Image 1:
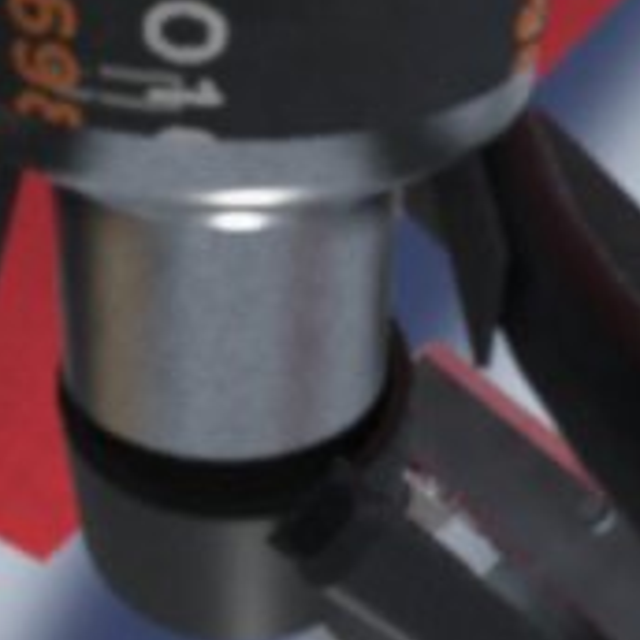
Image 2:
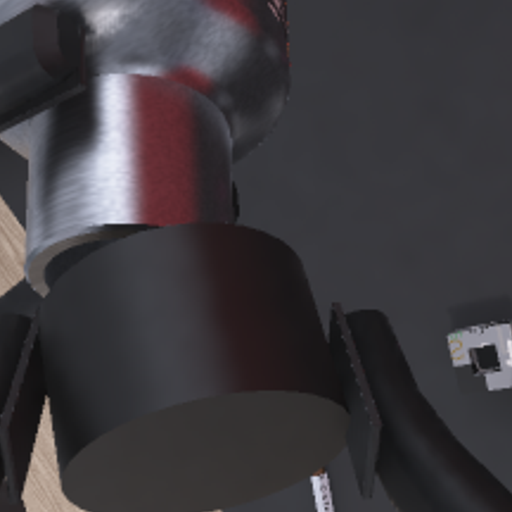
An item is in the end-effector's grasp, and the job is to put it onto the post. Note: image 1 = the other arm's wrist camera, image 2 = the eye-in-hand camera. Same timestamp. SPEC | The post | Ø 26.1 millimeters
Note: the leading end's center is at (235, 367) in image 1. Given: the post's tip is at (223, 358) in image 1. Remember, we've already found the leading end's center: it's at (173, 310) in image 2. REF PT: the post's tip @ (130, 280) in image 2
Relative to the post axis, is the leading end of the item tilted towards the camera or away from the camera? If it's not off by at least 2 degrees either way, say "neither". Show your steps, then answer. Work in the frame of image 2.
If it were straight, the item would be seen about 66° from end-on
It's seen about 57° from end-on
Its tail end leans 66 - 57 = 9° towards the camera, so its leading end points away from the camera
Answer: Away
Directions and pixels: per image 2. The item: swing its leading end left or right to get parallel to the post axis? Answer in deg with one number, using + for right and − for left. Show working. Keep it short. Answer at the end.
Leading end at (173, 310)
10 mm back along its center line: (190, 384)
If it were straight, that would be at (174, 391)
The difference has a component of 15.4 px right
At about 8.82 px/mm, that's 15.4 / 8.82 = 1.7 mm
Its tail end leans asin(1.7 / 10) = 10° that way, so its leading end points left
Answer: 10
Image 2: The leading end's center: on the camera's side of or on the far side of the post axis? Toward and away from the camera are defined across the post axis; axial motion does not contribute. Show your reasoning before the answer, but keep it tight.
Image 2: leading end at (173, 310), post at (130, 280)
Image 1: leading end at (235, 367), post at (223, 358)
Let g be the gap along the axis, d the offset away from image 2's camera, and s the offset to the right in image 2
s ≈ 5.2 mm
In image 2 it looks 3.4 mm out along the axis: 0.9 g + 0.44 d - 0.01 s = 3.4
In image 1 it looks 1.0 mm across the axis (right is positive): -0.83 d - 0.56 s = 1.0
Solving: g = 6.1 mm, d = -4.7 mm
Answer: Camera's side
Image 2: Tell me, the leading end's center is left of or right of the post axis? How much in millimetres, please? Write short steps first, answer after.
Leading end at (173, 310), post at (130, 280)
Gap along the axis ≈ 6.1 mm
Pushed straight on, it lands at (173, 263)
Its miss has a component of 42.9 px right
Scale that way ≈ 8.2 px/mm
Offset = 42.9 / 8.2 = 5.2 mm
Answer: Right, 5.2 mm
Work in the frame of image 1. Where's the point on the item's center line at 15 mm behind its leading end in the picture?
(238, 467)
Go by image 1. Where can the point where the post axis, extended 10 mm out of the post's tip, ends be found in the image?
(222, 453)
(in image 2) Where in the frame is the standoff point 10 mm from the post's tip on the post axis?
(130, 355)
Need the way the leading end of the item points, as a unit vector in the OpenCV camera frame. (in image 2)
[-0.20, -0.89, 0.42]
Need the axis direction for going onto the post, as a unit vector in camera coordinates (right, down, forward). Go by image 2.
[-0.02, -0.96, 0.28]
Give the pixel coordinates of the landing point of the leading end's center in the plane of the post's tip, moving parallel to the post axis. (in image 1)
(236, 310)
